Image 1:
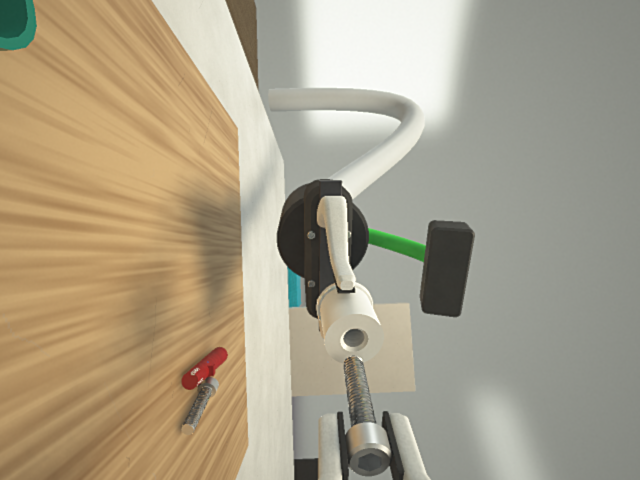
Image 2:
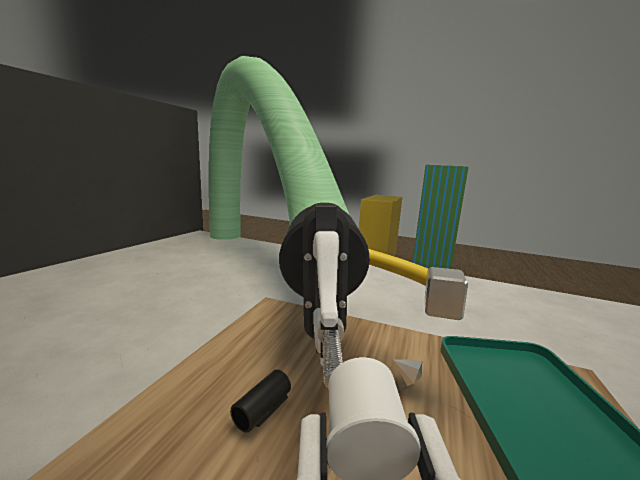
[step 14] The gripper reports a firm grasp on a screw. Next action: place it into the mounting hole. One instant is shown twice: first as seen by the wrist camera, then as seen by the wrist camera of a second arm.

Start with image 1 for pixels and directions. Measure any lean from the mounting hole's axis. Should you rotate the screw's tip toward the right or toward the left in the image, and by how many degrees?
Toward the left, 3°
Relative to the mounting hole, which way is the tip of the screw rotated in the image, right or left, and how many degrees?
Right, 3 degrees
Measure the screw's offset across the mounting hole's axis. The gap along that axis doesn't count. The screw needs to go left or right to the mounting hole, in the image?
Right
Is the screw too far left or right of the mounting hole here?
left
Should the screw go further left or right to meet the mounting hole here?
right
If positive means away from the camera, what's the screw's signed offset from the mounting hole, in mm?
+9.0 mm
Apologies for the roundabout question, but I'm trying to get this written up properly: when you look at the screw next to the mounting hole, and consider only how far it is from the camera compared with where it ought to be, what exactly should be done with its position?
Move it closer to the camera
